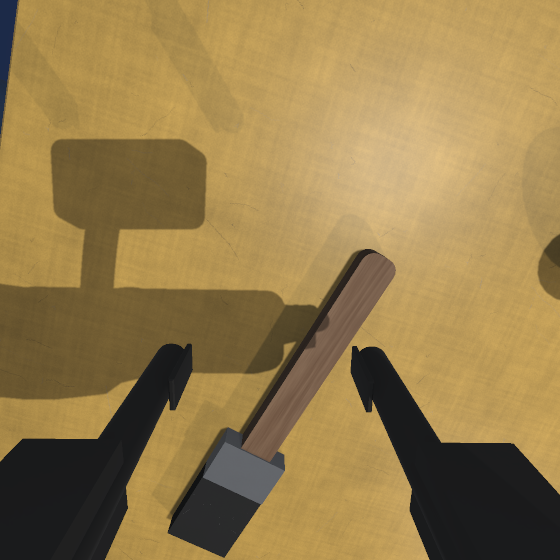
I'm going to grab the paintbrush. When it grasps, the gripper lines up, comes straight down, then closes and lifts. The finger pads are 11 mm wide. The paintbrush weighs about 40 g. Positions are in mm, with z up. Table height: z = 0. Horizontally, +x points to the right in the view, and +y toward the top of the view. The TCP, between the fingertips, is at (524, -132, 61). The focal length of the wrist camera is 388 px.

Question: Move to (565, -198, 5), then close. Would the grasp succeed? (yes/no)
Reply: no

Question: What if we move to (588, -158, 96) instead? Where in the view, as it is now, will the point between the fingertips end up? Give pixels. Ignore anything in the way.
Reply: (481, 487)

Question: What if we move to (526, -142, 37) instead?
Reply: (276, 353)

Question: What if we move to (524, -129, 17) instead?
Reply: (272, 312)

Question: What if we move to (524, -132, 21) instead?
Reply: (272, 320)

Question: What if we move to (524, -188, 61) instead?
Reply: (272, 484)

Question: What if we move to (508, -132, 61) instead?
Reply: (227, 358)

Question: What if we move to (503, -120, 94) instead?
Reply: (193, 371)

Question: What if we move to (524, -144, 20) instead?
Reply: (272, 343)
